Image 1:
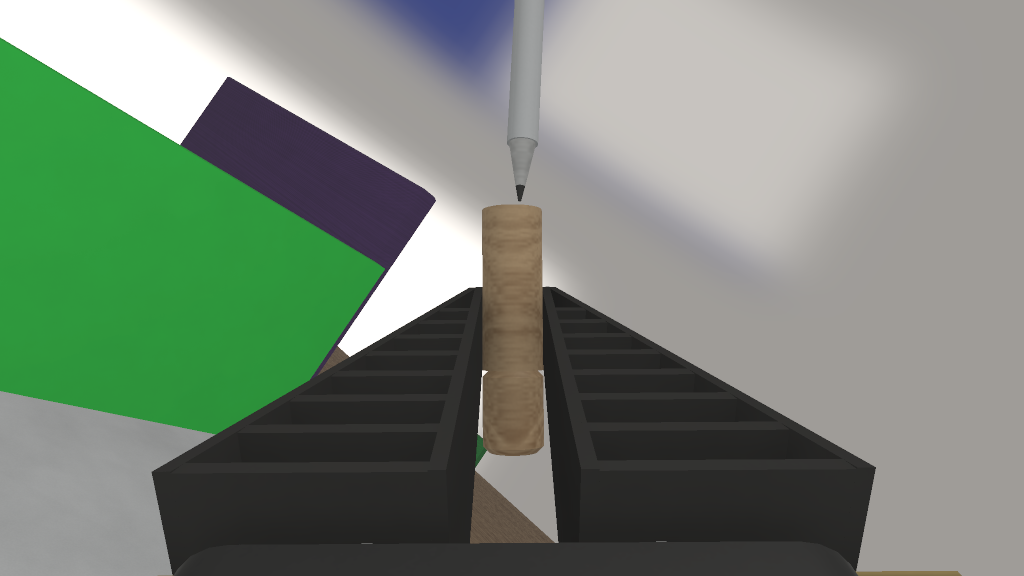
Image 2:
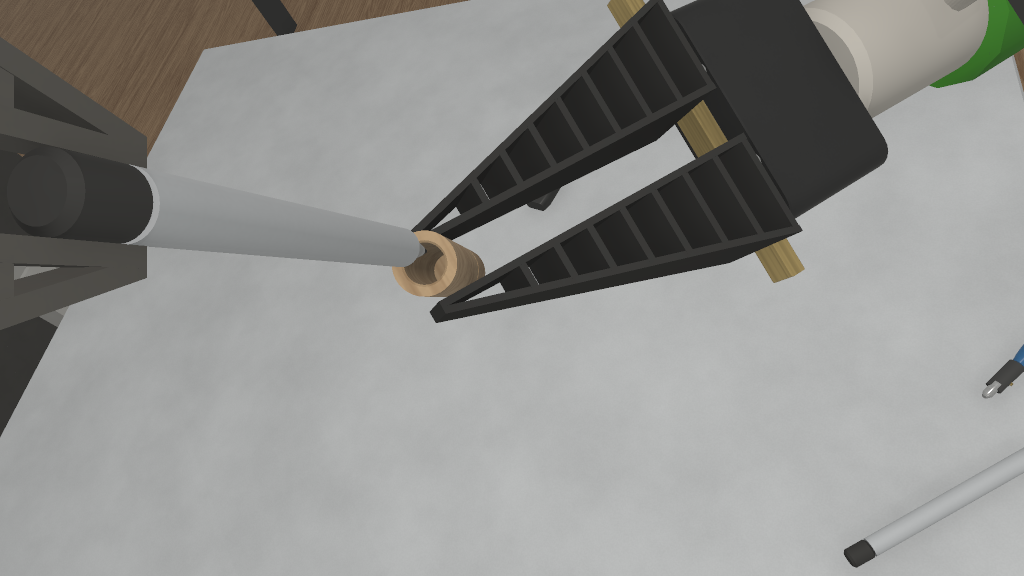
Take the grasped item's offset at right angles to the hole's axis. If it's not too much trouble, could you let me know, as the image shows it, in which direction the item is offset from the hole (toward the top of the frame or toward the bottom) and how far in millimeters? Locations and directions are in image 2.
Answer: Toward the top of the frame, 2.8 mm
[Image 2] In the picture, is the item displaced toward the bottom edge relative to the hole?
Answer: No
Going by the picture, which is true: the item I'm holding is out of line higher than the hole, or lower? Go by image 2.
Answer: higher
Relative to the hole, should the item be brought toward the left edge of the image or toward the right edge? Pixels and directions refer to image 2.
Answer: It should be brought toward the left edge.
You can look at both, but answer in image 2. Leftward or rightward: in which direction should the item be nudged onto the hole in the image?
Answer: Leftward
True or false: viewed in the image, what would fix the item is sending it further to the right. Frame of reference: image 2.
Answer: False
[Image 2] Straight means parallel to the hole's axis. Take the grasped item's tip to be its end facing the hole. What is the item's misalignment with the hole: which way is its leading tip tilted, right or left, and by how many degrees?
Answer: Right, 8 degrees
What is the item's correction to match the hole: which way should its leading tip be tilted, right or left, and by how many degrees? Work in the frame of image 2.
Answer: Left, 8 degrees
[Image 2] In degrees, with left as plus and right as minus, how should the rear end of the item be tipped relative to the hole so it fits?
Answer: -8°
